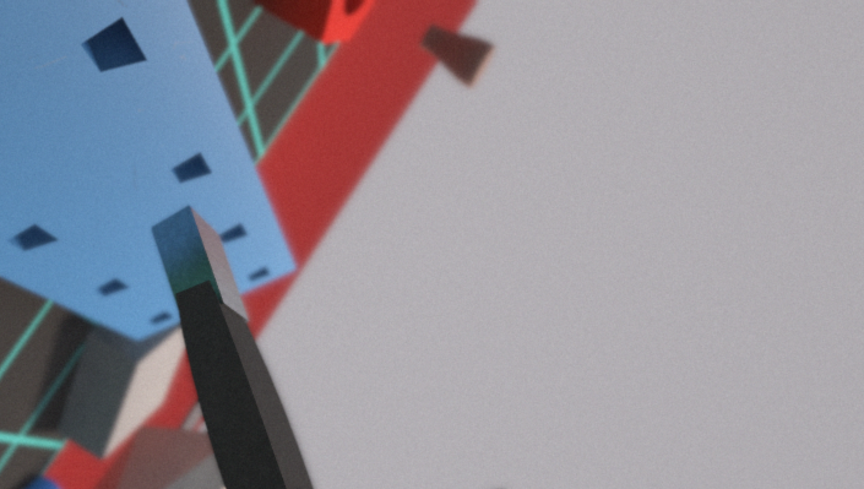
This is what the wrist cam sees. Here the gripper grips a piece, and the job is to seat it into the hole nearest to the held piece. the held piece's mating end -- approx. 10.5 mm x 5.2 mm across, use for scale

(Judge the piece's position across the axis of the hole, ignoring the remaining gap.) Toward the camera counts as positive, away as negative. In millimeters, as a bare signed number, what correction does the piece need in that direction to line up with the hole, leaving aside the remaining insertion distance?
3.1
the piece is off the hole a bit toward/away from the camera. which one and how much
away, 3.1 mm
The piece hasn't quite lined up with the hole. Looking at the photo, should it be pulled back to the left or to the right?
It should be pulled back to the right.
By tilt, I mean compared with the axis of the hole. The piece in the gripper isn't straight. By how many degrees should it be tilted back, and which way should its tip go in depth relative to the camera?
5°, tip toward the camera
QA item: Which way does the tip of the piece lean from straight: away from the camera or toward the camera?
The tip leans 5° away from the camera.
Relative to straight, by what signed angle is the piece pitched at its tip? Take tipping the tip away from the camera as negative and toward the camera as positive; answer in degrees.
-5°
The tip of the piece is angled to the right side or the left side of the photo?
It is angled to the right side.
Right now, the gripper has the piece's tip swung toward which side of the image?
Right
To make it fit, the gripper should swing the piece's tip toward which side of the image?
Left
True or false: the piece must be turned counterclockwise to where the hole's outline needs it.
False
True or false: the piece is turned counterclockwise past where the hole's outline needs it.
True
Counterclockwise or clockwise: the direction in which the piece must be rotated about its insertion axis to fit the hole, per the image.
clockwise
